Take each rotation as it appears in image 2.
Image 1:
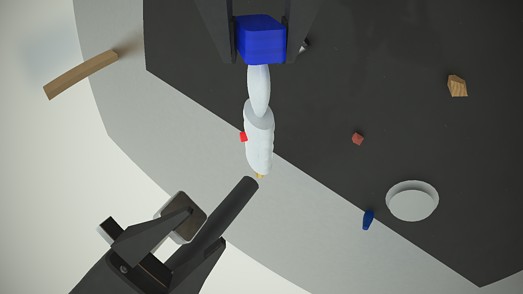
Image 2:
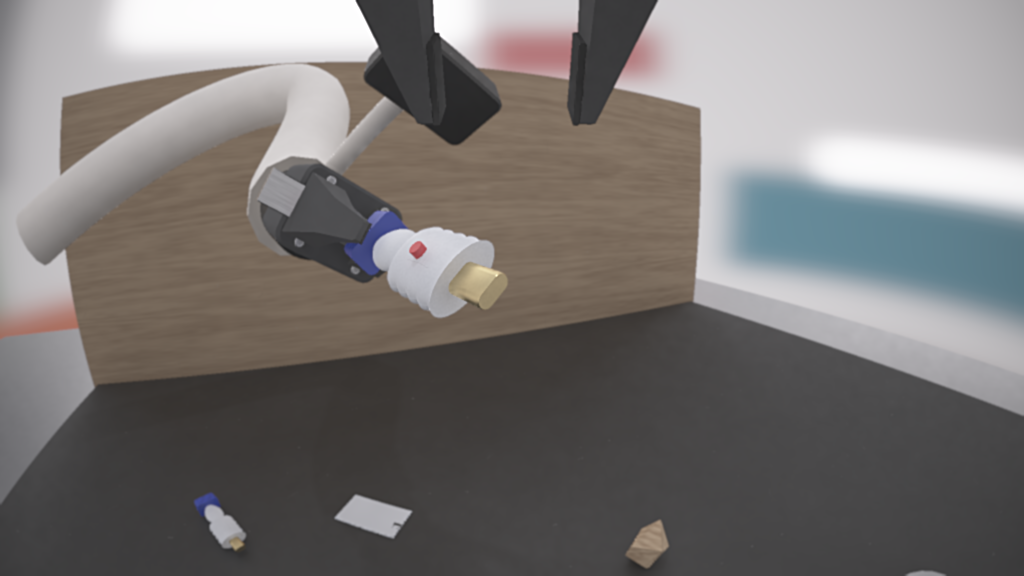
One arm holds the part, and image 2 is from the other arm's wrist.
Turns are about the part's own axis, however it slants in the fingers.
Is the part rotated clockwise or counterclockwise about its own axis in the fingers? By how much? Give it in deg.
Clockwise, 15.7 degrees
